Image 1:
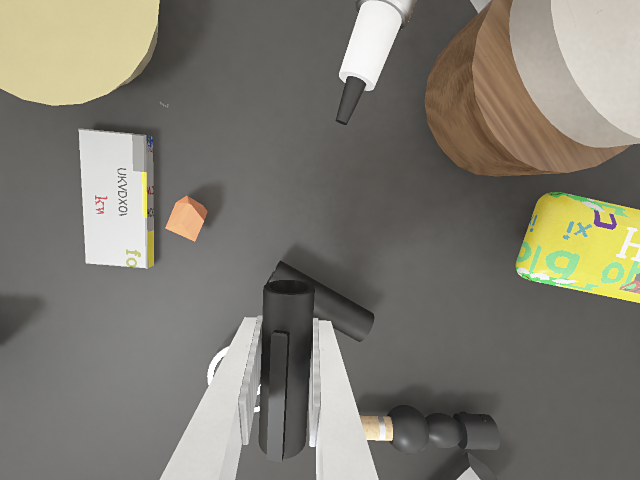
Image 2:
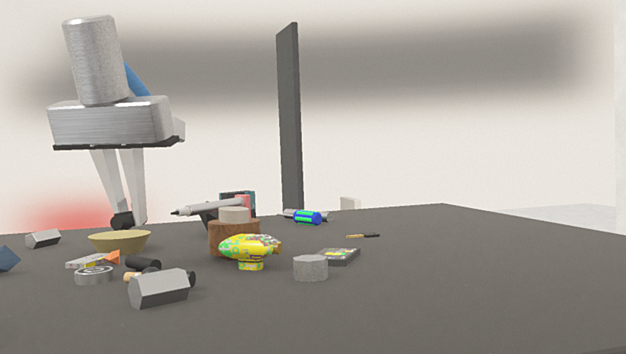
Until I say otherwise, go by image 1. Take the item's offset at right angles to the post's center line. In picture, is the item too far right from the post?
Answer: Yes
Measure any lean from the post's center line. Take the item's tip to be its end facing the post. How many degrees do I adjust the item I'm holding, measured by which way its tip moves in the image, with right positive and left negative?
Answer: 17°
